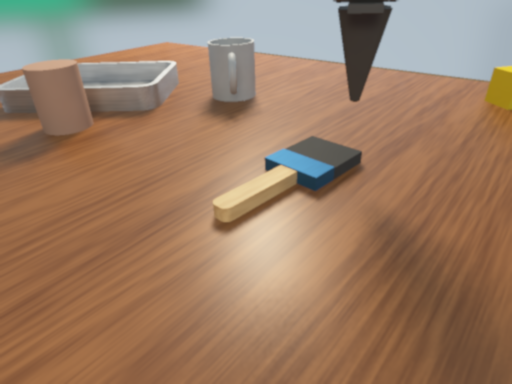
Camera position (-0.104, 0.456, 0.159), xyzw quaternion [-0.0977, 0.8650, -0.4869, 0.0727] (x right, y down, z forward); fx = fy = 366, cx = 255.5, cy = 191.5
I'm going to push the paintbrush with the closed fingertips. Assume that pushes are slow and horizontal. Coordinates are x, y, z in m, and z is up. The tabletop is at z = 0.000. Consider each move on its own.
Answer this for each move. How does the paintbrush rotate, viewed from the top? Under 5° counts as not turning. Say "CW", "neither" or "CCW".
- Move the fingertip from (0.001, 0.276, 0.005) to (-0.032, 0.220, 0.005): neither
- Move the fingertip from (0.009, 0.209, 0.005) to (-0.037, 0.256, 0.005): CCW
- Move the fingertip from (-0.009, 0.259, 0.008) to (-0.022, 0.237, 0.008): neither
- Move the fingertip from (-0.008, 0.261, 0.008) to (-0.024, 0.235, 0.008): neither
